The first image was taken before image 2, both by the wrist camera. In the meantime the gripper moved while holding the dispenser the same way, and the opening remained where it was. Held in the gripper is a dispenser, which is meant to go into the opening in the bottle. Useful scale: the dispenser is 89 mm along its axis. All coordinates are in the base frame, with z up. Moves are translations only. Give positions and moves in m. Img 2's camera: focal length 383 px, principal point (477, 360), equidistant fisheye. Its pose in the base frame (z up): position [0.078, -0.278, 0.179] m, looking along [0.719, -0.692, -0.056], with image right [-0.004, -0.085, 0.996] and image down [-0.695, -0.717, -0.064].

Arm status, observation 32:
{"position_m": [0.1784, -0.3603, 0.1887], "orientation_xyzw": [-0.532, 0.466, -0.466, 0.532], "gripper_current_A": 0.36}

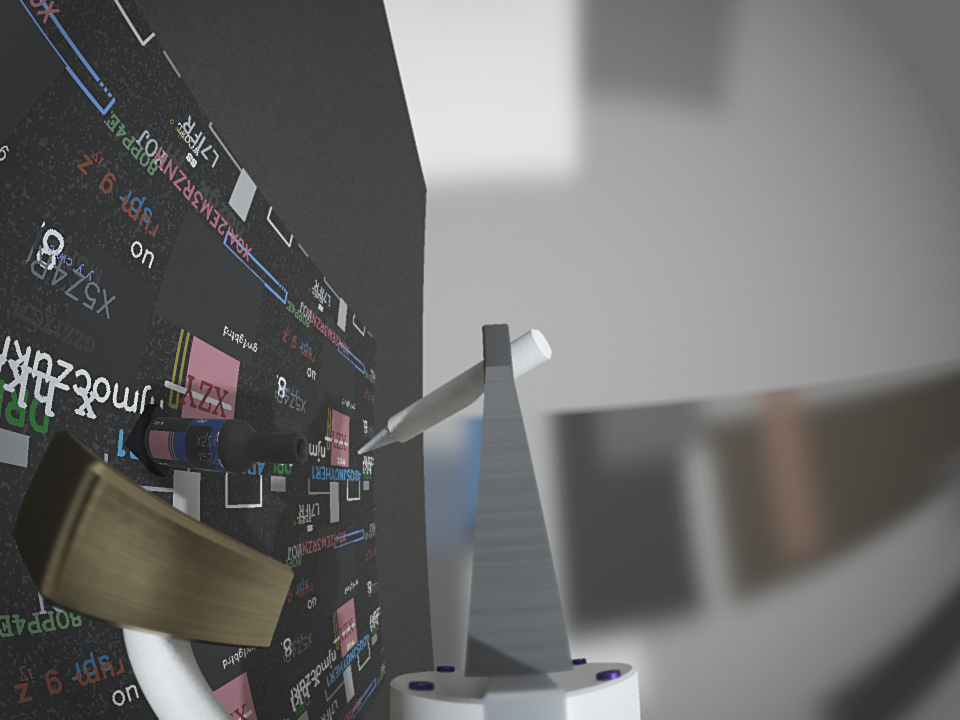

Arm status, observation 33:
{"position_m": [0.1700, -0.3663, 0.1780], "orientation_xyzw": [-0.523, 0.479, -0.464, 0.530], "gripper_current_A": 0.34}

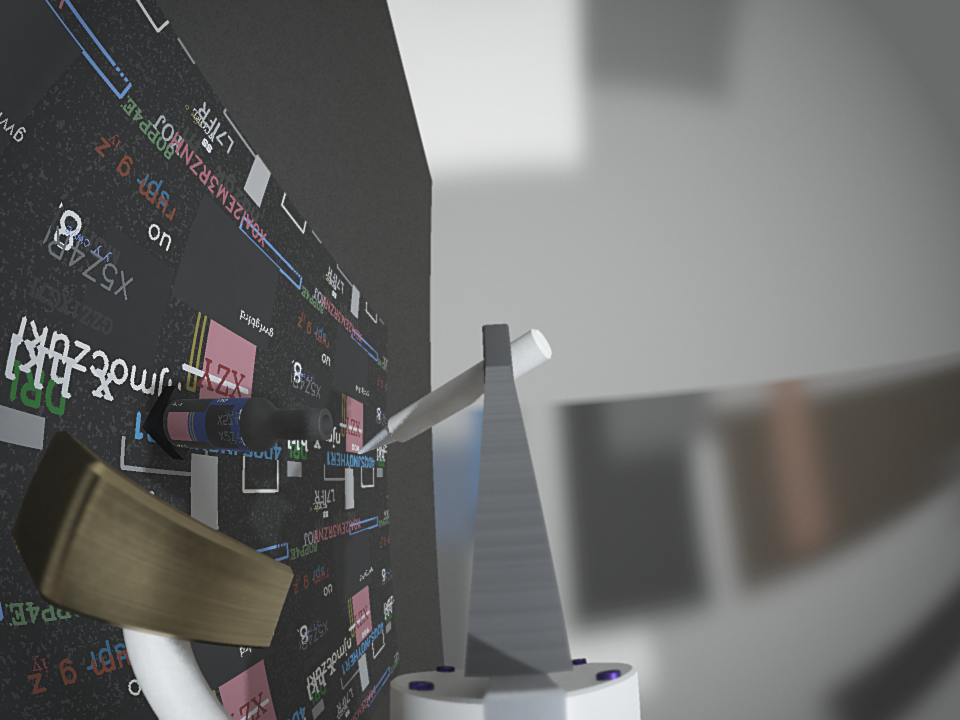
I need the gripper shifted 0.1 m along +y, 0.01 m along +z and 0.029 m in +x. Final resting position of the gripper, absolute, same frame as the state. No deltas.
[0.1990, -0.2663, 0.1880]
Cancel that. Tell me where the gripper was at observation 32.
[0.1784, -0.3603, 0.1887]
